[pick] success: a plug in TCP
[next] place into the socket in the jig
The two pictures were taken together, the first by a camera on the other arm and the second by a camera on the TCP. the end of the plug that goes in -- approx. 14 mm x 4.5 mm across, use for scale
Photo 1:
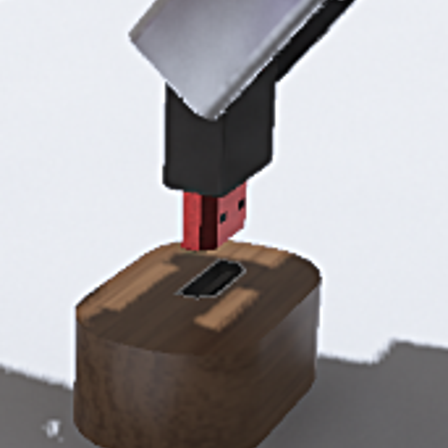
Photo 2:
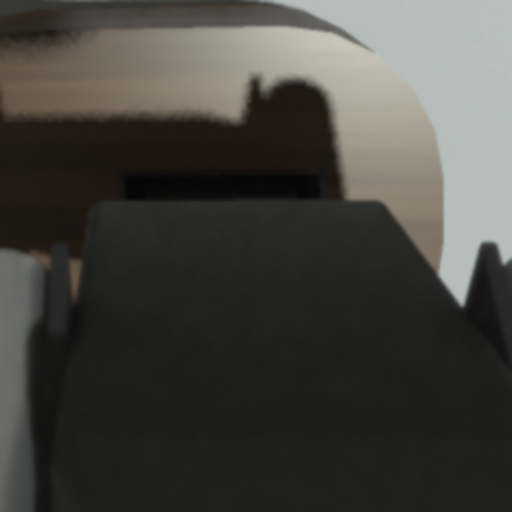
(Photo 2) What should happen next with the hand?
It's lined up and straight, so guide it straight in.
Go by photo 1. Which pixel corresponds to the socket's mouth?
(214,279)
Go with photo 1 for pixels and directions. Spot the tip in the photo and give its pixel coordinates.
(216,236)
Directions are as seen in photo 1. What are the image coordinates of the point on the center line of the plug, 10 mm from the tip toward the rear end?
(219,168)
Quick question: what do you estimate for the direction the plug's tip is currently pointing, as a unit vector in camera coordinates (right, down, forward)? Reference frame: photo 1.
[-0.02, 0.94, 0.34]
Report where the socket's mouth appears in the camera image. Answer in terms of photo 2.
(221,206)
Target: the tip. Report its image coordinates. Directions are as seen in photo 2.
(228,232)
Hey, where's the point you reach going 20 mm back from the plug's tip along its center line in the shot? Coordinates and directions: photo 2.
(253,333)
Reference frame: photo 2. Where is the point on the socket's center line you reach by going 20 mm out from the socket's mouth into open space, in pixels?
(244,292)
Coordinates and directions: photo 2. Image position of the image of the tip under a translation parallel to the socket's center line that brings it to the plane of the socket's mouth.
(221,208)
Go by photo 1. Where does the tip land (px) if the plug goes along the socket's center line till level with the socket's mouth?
(215,279)
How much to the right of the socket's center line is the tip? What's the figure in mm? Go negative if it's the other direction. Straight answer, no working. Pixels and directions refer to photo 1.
+0.1
